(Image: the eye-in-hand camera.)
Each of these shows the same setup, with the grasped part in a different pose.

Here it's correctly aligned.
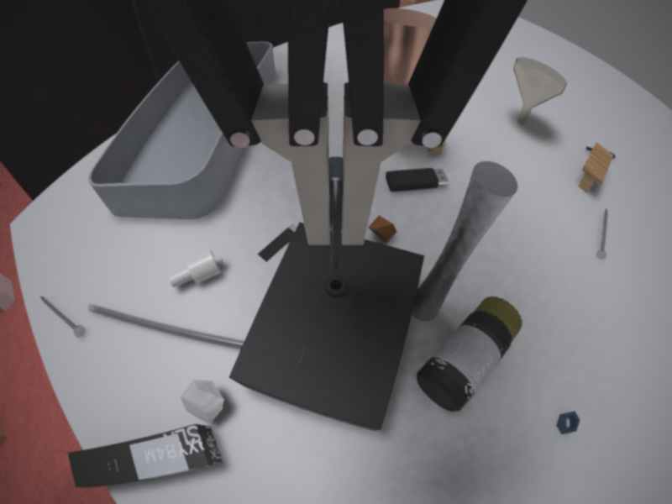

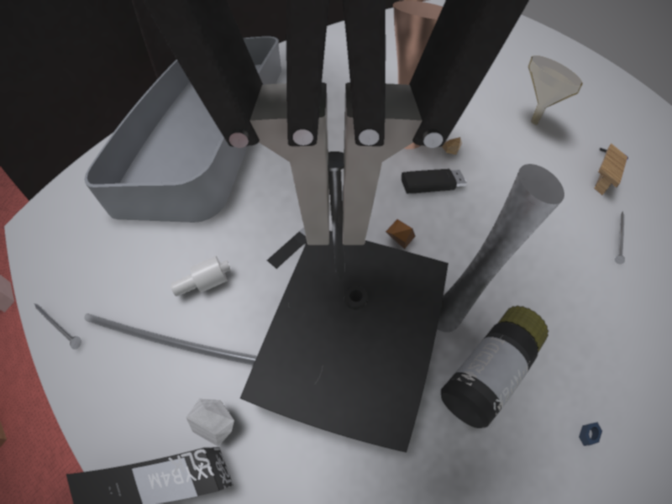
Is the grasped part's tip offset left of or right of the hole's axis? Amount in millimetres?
7.4 mm left
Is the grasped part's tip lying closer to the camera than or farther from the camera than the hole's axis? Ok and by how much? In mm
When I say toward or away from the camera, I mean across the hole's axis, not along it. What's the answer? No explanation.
5.5 mm farther
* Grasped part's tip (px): (340, 278)
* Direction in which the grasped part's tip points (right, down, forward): [0.05, 0.63, 0.78]

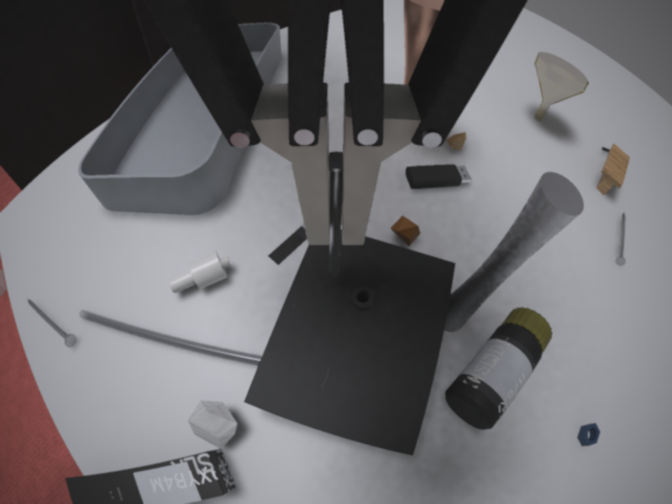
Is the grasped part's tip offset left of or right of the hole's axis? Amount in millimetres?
13.8 mm left
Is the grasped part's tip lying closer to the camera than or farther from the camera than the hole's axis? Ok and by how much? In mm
6.3 mm farther
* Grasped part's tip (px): (334, 278)
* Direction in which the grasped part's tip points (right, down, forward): [-0.02, 0.62, 0.78]

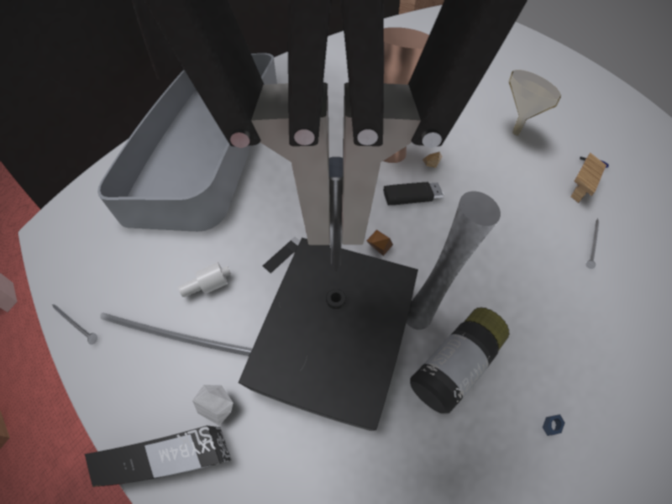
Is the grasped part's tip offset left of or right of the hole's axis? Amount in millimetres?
0.0 mm
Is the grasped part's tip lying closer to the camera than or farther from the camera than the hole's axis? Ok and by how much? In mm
0.1 mm closer
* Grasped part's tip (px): (336, 270)
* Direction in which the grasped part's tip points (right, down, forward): [0.00, 0.53, 0.85]

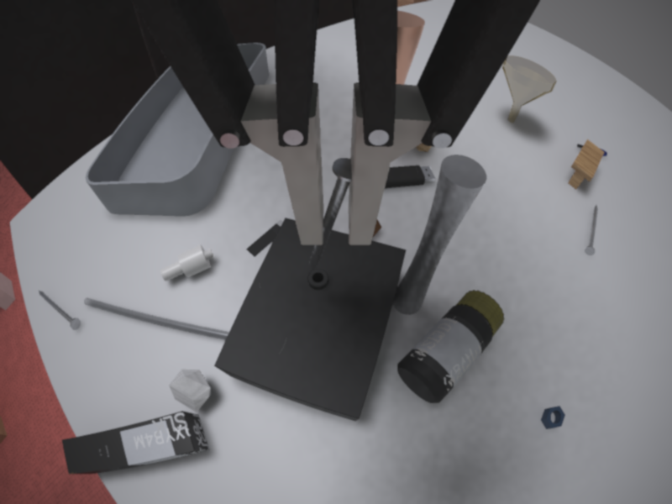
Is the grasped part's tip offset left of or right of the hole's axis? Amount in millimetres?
2.8 mm left
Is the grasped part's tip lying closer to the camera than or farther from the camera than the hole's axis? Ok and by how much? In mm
5.5 mm closer
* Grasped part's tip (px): (311, 270)
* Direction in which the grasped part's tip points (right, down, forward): [-0.23, 0.52, 0.82]

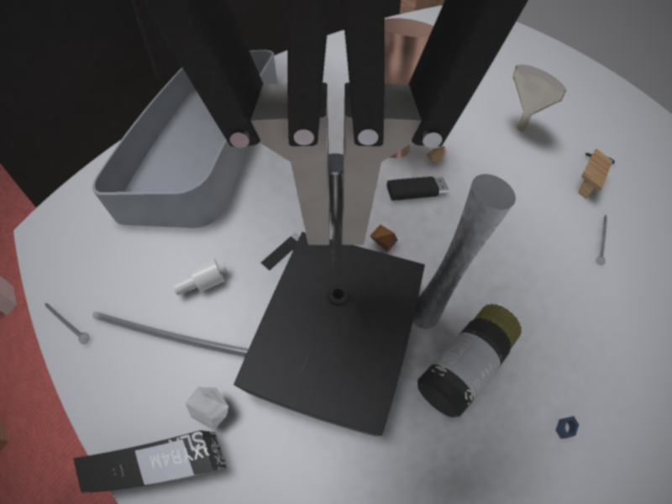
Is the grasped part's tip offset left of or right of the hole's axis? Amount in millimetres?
0.0 mm
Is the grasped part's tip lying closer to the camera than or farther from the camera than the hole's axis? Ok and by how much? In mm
0.1 mm closer
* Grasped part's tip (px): (338, 275)
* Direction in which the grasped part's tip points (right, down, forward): [0.02, 0.59, 0.81]

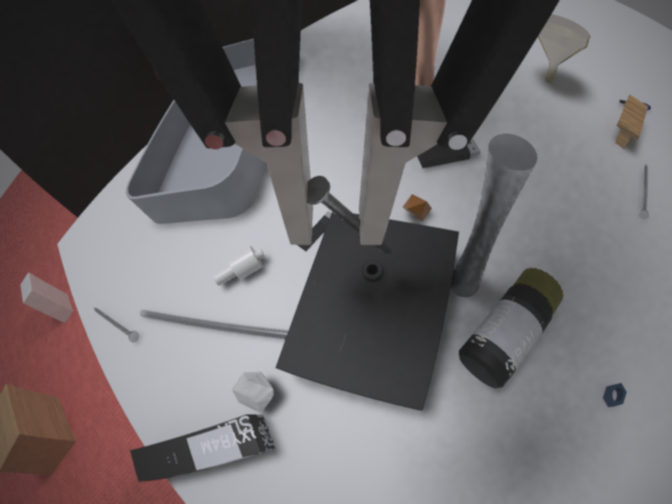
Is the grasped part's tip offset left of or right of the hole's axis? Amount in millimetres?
10.1 mm right
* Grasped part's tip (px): (391, 253)
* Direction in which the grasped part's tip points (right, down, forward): [0.49, 0.30, 0.82]

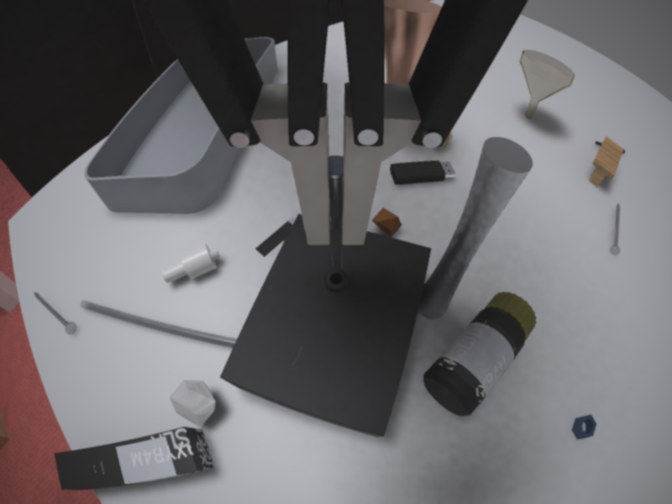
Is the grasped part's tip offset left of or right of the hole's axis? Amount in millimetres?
0.8 mm right
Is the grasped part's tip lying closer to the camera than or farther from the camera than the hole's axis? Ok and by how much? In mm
1.6 mm farther
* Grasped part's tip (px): (337, 272)
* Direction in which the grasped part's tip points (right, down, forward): [0.02, 0.55, 0.83]
